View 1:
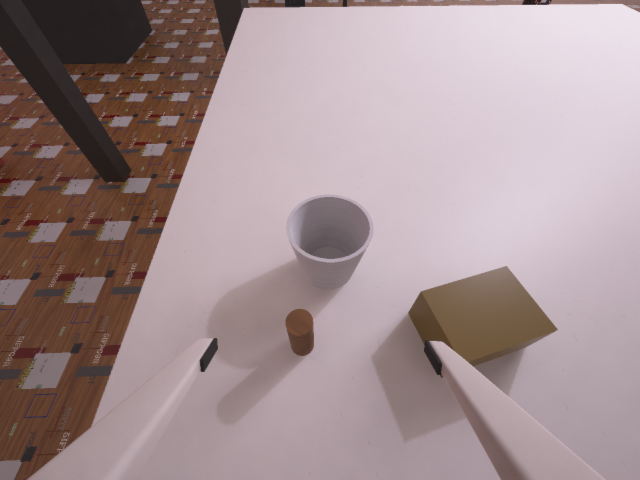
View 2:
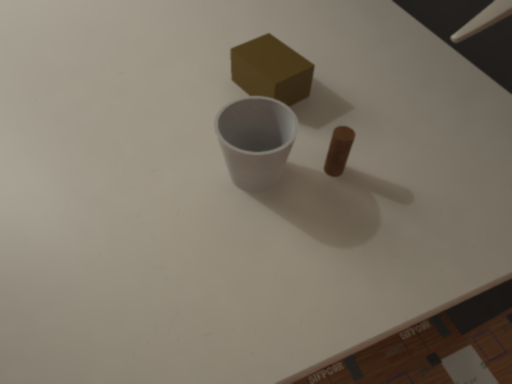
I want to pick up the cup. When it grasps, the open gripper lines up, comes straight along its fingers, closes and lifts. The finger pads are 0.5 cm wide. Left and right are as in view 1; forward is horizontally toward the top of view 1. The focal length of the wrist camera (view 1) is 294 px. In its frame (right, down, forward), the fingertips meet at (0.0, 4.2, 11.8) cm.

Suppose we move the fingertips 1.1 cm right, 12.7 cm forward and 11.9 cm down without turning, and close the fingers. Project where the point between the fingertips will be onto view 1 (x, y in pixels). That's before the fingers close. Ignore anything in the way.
(331, 251)

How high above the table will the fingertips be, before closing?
4.4 cm

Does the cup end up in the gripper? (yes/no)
yes

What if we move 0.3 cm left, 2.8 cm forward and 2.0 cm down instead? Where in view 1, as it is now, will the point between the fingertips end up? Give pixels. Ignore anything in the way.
(314, 301)

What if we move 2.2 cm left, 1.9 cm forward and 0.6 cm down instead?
(272, 306)

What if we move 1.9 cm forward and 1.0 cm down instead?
(320, 309)
